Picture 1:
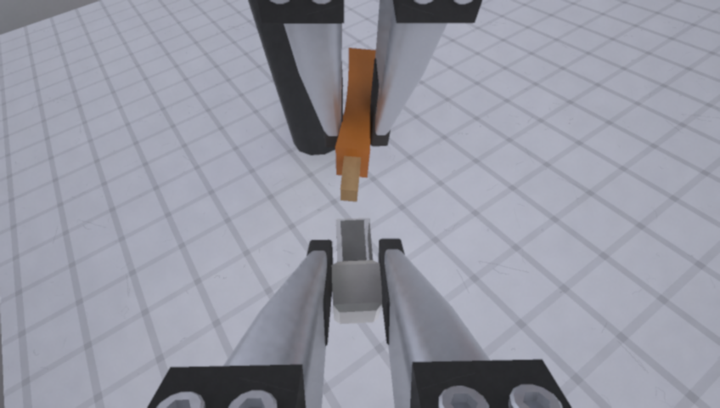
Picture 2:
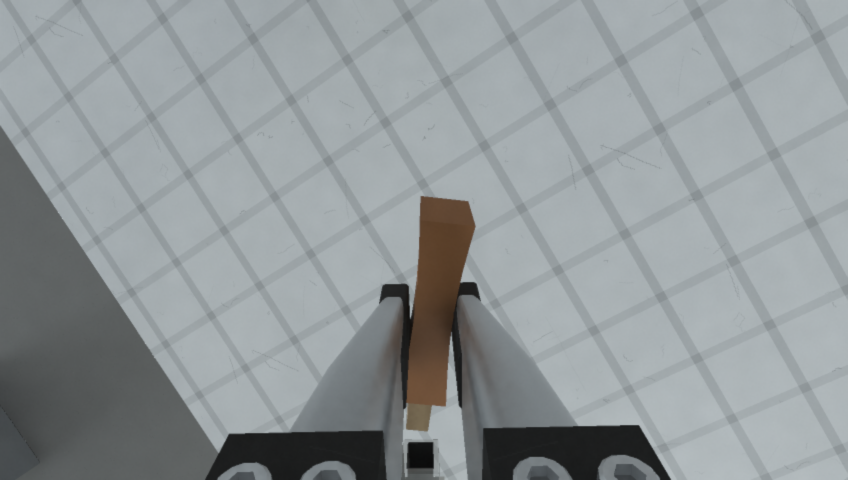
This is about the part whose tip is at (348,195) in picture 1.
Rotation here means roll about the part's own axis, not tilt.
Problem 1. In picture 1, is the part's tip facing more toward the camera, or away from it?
toward

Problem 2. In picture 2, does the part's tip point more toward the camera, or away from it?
away
